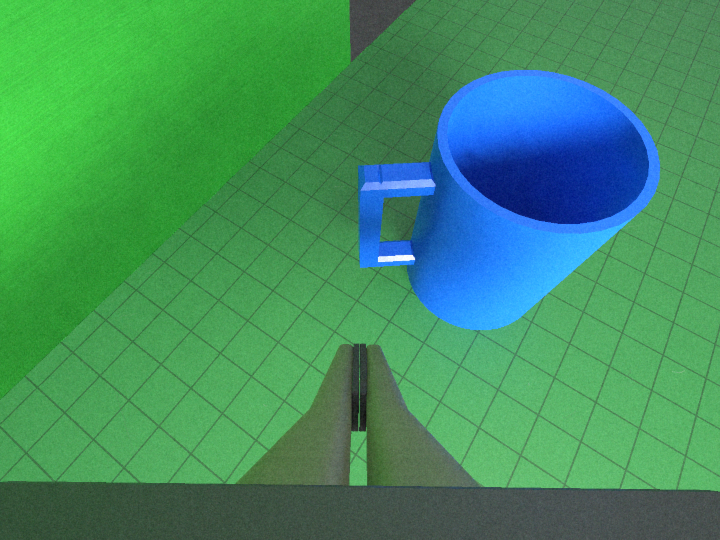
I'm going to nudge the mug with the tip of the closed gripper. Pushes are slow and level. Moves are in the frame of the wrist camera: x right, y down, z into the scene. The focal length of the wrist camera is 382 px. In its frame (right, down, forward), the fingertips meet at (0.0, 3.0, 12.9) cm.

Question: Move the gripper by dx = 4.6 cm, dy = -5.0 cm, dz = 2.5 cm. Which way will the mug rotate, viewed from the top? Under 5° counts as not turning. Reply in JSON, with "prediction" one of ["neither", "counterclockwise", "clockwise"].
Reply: {"prediction": "neither"}
